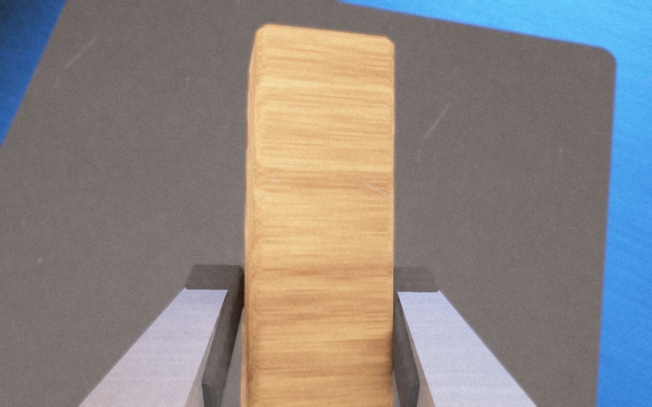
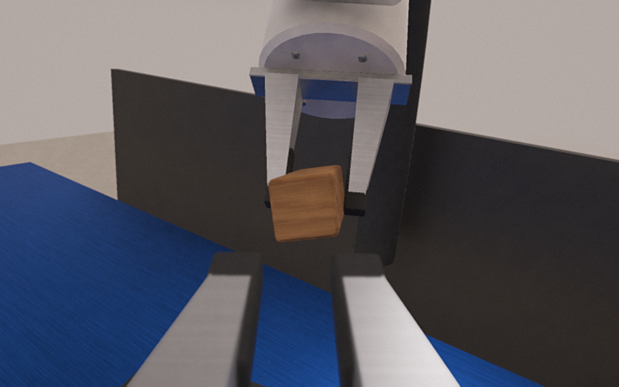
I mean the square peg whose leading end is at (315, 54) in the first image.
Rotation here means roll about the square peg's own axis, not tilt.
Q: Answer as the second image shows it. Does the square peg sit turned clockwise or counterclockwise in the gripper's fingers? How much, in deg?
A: counterclockwise, 11.5 degrees

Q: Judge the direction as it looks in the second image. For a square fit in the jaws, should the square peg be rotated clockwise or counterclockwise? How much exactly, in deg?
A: clockwise, 11.5 degrees

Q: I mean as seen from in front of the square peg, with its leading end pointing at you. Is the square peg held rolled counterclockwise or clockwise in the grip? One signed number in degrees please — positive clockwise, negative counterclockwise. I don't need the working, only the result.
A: -11.5
